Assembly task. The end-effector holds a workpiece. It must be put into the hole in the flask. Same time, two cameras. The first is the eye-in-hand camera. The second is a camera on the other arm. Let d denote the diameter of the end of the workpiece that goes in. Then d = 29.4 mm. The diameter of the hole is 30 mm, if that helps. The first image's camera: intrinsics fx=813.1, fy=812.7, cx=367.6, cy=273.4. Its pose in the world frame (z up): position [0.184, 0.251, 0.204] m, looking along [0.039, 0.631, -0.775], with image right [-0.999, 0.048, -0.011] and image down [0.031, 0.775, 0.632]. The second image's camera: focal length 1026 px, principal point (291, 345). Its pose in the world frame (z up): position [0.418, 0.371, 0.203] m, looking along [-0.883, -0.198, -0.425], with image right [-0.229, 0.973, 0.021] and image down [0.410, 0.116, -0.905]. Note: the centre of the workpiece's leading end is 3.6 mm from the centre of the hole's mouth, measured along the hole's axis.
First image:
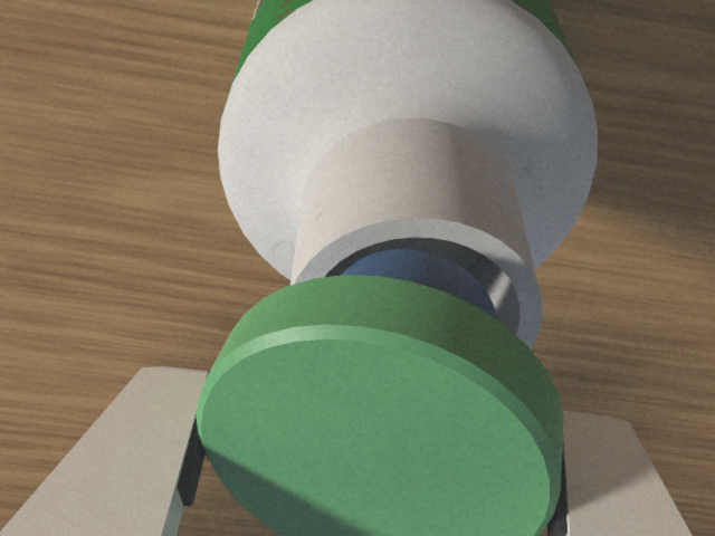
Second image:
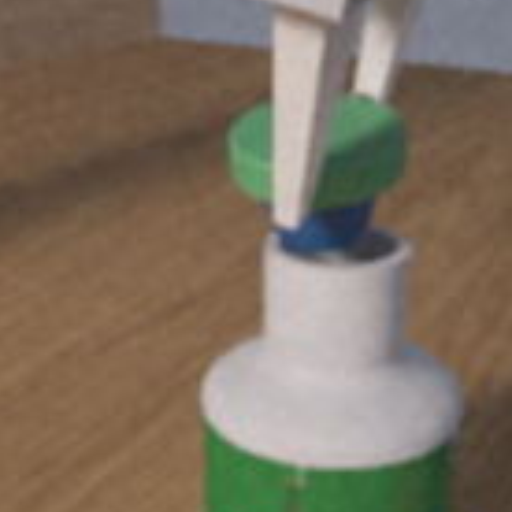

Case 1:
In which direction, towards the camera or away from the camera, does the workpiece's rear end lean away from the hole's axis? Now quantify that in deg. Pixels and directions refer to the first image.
Towards, 2 degrees
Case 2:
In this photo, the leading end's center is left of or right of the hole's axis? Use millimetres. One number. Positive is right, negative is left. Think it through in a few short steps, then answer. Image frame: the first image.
Leading end at (413, 316), hole at (414, 321)
Gap along the axis ≈ 3.6 mm
Pushed straight in, it lands at (412, 299)
Its miss has a component of 0.5 px left
Scale that way ≈ 7.13 px/mm
Offset = 0.5 / 7.13 = 0.1 mm
Answer: -0.1
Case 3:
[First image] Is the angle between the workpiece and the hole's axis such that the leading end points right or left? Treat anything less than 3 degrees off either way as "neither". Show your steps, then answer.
Leading end at (413, 316)
20 mm back along its center line: (381, 427)
If it were straight, that would be at (419, 432)
The difference has a component of 37.1 px left
At about 8.58 px/mm, that's 37.1 / 8.58 = 4.3 mm
Its rear end leans asin(4.3 / 20) = 12° that way, so its leading end points right
Answer: Right
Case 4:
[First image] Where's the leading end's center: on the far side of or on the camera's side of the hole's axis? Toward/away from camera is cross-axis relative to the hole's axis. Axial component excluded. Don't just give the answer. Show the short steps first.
The first image: leading end at (413, 316), hole at (414, 321)
The second image: leading end at (321, 228), hole at (338, 243)
Let g be the gap along the axis, d the offset away from the first image's camera, and s the offset to the right in the first image
s ≈ -0.1 mm
In the first image it looks -0.7 mm out along the axis: 0.68 g + 0.74 d = -0.7
In the second image it looks 3.6 mm out along the axis: 0.94 g - 0.05 d + 0.33 s = 3.6
Solving: g = 3.6 mm, d = -4.3 mm
Answer: Camera's side
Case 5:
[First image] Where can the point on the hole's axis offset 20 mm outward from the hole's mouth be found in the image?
(419, 431)
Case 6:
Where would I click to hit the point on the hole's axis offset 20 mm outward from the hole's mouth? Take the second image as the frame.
(341, 164)
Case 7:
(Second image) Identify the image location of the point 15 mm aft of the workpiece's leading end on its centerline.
(319, 173)
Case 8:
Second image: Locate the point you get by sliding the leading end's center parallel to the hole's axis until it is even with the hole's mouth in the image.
(321, 242)
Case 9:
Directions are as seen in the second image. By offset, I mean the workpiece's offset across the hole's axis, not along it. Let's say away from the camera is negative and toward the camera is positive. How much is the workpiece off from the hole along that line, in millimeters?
-0.6 mm
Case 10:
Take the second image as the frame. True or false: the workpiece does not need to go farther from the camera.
True
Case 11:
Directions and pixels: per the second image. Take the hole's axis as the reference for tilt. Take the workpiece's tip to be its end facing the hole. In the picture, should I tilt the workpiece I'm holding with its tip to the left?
Yes
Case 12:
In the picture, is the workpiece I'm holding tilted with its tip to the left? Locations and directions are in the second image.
No
